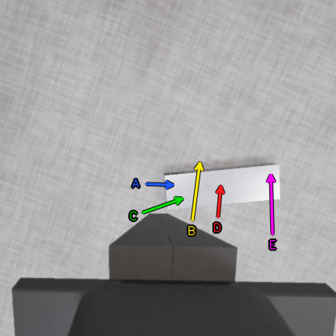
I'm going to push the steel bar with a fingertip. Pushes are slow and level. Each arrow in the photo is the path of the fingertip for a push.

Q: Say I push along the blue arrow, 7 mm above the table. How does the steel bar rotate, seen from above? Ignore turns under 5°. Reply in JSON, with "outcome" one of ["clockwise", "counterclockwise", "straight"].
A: {"outcome": "straight"}
